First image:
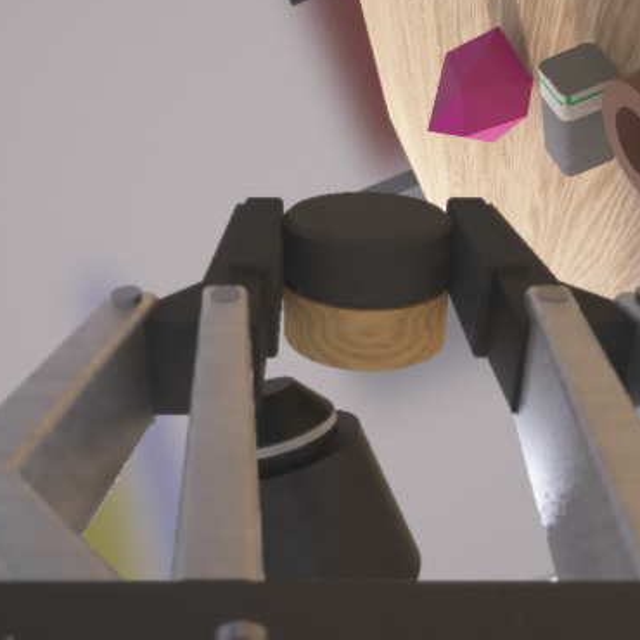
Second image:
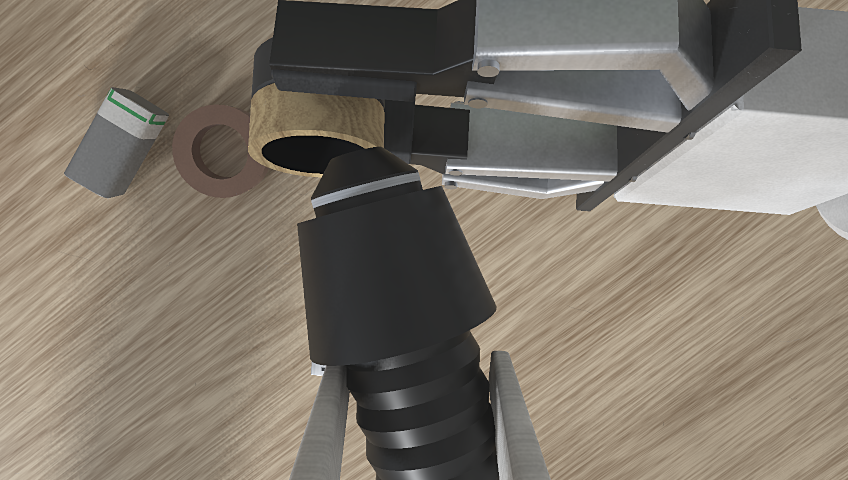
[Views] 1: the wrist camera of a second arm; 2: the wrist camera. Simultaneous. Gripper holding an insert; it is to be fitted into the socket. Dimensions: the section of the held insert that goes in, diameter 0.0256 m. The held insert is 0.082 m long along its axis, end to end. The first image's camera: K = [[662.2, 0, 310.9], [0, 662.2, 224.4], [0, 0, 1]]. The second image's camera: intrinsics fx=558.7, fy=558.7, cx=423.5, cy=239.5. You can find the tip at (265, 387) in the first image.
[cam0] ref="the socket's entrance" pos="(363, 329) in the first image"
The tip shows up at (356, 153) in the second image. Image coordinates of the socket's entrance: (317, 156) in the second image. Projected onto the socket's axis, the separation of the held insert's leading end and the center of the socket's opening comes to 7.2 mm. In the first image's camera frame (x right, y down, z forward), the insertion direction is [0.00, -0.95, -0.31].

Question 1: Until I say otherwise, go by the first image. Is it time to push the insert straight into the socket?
No. Tilt the insert's tail end 15 degrees left and 16 degrees away from the camera, pivoting on its tip. Move the insert 2.12 cm right and 1.23 cm away from the camera. Then guide it straight in.
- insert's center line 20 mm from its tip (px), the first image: (290, 477)
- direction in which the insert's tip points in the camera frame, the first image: [-0.26, -0.97, -0.04]
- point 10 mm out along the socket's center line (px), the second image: (315, 191)
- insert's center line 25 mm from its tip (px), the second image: (384, 257)
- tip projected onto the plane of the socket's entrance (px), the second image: (357, 124)
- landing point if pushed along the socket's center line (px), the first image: (264, 357)
